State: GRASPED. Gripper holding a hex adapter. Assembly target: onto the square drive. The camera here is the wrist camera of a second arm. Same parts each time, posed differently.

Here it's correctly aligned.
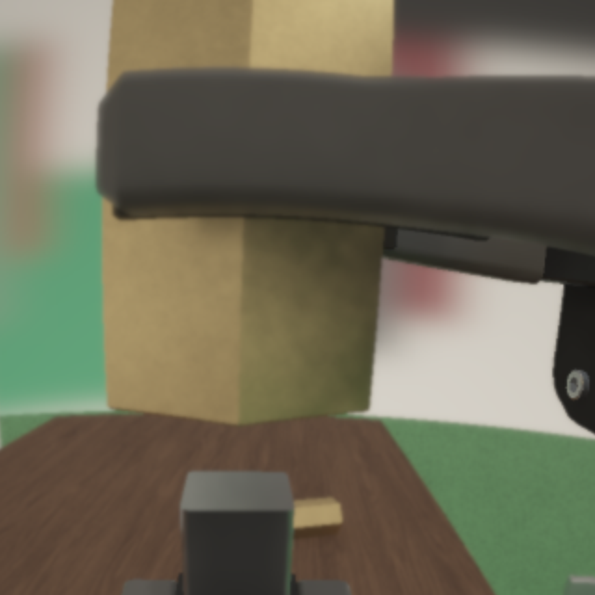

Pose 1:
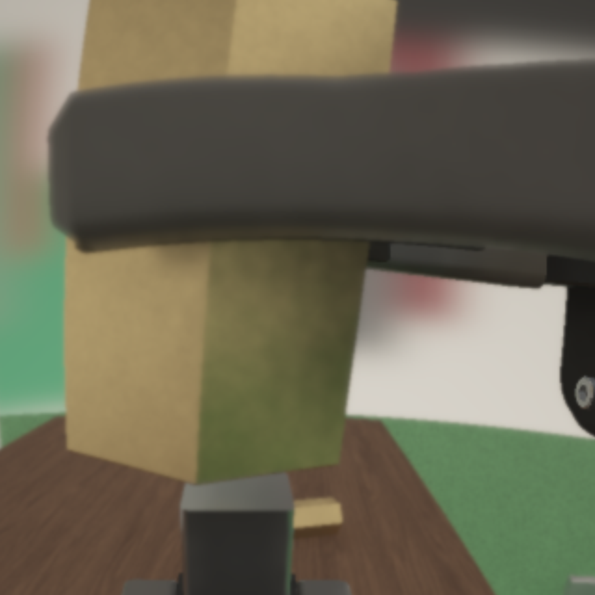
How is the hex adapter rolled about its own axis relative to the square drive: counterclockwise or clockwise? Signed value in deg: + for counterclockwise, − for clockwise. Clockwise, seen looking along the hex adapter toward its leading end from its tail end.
0
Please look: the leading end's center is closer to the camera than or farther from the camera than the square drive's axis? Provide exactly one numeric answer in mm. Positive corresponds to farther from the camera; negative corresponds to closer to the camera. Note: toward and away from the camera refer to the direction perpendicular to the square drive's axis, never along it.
-3.7
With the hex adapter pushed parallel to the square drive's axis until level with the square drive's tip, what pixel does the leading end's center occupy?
[206, 501]

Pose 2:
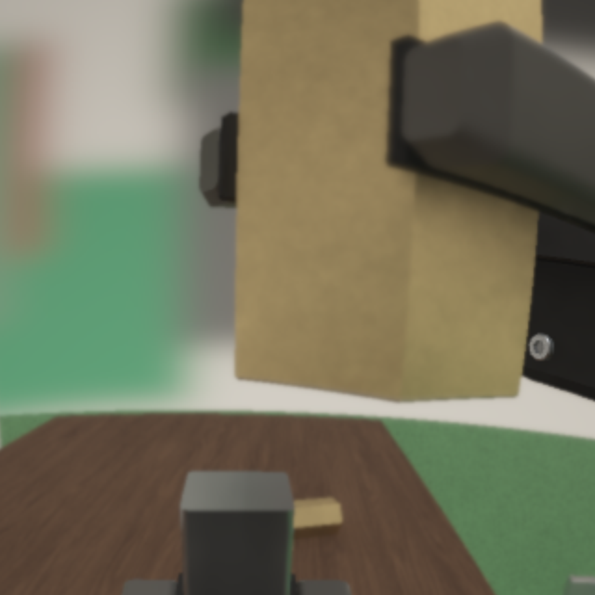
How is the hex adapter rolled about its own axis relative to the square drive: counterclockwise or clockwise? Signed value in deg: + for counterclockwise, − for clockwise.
-3
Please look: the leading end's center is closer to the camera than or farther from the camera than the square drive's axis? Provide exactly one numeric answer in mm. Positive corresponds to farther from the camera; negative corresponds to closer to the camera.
-4.6
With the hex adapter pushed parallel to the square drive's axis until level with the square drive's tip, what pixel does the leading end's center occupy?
[356, 510]

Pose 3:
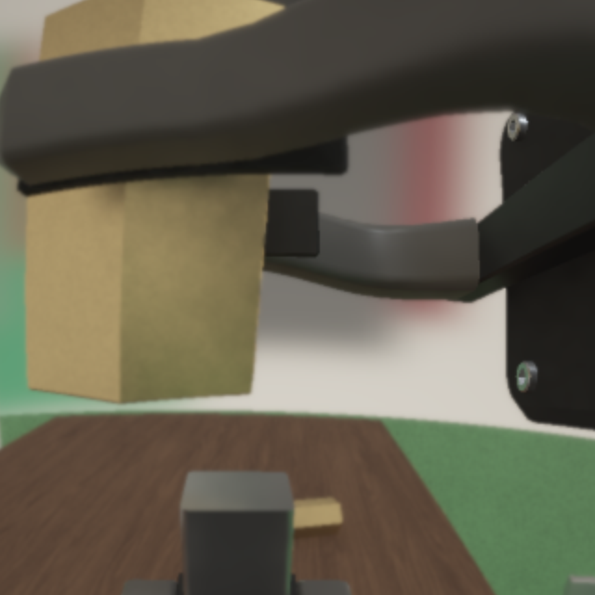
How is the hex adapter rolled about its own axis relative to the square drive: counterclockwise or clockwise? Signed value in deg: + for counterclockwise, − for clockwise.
-2
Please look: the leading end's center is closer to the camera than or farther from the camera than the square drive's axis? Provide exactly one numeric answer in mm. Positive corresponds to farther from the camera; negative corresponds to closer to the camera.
9.4
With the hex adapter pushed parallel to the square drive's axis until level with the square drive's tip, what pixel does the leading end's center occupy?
[151, 466]

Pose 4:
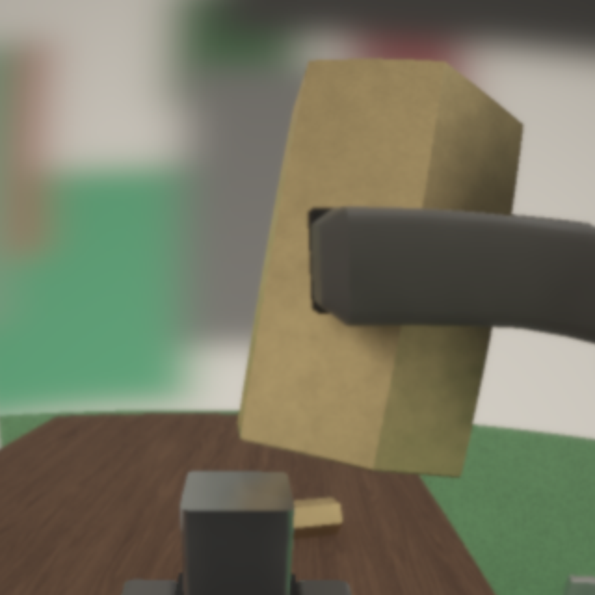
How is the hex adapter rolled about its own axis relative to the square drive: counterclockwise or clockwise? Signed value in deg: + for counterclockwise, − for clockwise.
1
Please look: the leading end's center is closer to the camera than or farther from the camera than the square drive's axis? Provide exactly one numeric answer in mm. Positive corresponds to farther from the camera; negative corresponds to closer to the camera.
6.3
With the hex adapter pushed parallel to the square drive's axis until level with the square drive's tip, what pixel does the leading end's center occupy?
[340, 476]

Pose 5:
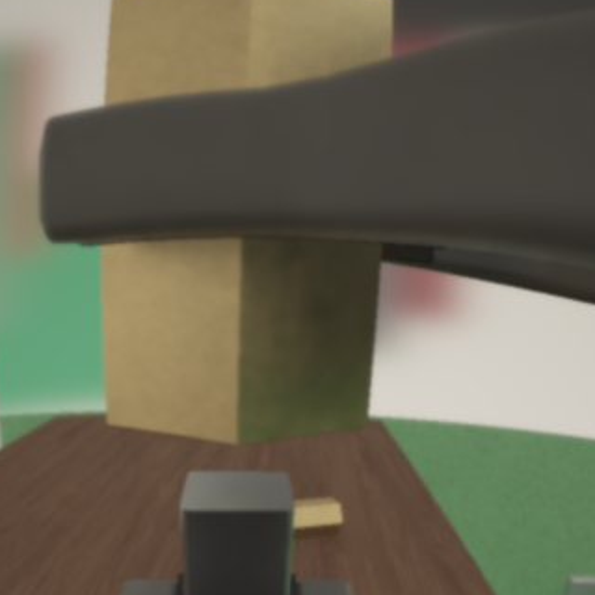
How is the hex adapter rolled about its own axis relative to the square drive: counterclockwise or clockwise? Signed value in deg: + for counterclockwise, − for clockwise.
0
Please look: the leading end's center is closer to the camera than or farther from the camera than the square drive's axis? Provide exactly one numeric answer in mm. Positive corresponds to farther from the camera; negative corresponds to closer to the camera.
-0.1
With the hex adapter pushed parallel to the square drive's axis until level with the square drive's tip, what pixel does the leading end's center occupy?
[236, 489]

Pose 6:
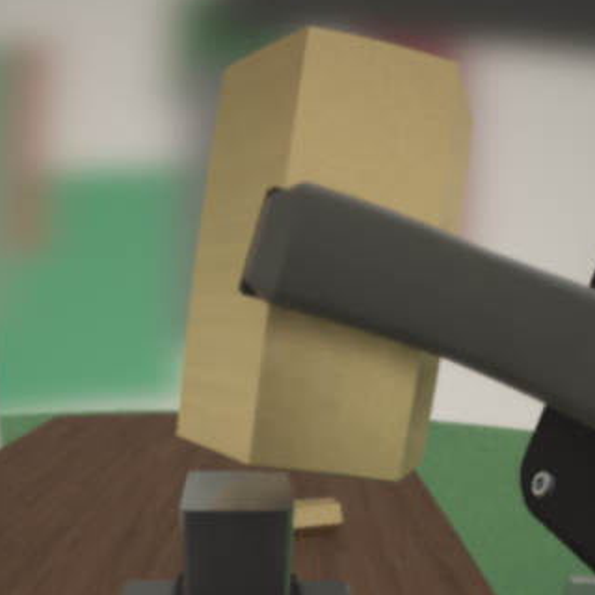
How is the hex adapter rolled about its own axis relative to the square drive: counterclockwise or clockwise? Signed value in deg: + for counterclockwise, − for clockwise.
33
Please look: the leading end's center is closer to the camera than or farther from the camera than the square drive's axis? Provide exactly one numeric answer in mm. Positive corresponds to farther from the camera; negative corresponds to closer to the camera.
2.9
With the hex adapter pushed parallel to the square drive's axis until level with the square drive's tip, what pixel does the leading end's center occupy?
[301, 483]

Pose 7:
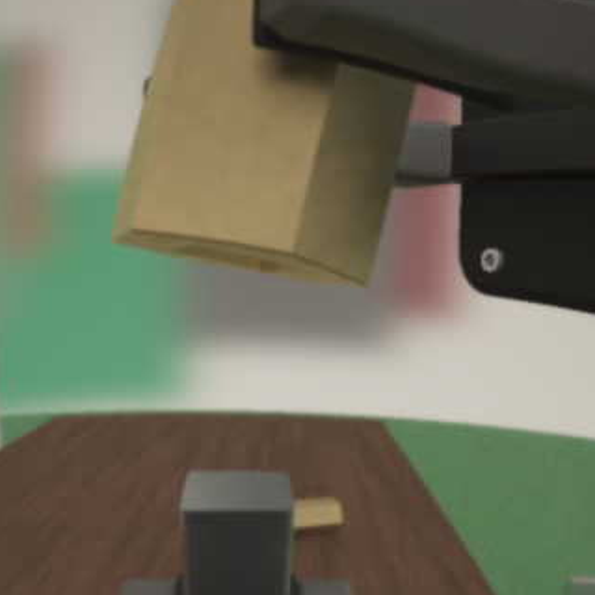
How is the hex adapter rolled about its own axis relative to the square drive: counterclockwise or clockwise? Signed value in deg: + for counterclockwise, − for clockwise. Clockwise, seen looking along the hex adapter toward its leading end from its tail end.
20
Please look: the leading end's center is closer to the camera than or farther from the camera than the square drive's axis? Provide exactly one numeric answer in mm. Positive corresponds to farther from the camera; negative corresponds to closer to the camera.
4.1
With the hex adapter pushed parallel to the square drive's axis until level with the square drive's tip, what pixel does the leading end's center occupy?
[230, 477]
